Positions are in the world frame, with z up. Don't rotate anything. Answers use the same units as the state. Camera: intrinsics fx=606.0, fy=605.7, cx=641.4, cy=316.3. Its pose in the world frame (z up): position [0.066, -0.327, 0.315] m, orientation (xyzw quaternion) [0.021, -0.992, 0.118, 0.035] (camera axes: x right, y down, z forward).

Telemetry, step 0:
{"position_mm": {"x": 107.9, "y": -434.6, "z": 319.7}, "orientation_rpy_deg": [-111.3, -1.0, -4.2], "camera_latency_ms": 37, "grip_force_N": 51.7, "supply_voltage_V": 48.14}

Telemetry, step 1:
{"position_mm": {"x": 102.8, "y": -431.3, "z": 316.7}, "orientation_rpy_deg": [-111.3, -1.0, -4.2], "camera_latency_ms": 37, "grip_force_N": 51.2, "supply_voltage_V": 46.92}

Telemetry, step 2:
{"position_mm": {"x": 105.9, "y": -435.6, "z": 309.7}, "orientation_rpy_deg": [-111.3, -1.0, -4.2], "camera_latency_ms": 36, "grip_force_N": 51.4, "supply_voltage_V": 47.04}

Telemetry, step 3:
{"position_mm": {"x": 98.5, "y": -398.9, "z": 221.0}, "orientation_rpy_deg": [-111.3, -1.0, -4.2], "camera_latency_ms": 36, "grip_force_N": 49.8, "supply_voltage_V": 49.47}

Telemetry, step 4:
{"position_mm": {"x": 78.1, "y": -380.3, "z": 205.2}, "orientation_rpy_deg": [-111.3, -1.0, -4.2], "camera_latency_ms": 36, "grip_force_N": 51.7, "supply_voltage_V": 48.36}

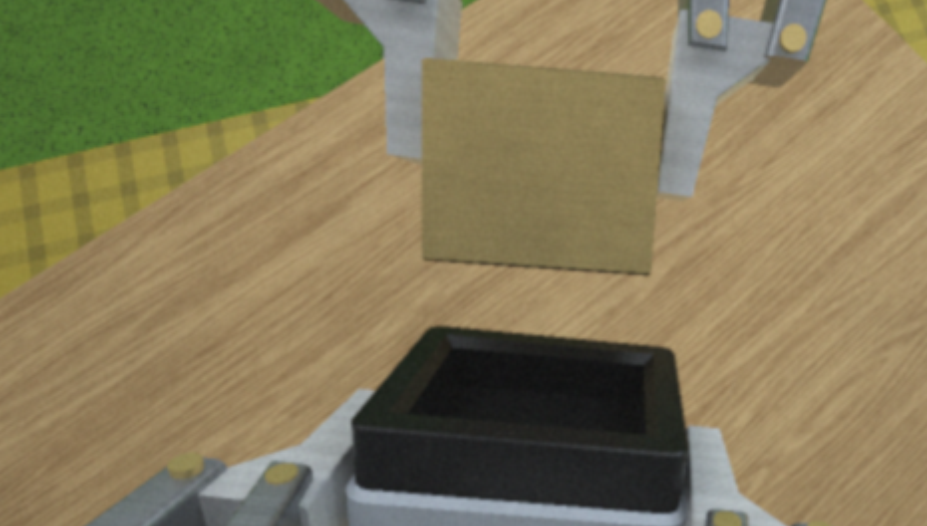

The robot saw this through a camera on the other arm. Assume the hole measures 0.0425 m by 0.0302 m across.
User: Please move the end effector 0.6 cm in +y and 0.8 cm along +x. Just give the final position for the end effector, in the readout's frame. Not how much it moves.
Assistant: {"x": 86.1, "y": -374.3, "z": 205.2}

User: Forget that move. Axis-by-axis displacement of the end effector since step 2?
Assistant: {"x": -27.8, "y": 55.3, "z": -104.5}

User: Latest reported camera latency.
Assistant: 36 ms

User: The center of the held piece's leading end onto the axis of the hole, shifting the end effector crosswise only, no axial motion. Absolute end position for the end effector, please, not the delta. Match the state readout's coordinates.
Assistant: {"x": 77.3, "y": -373.5, "z": 214.9}
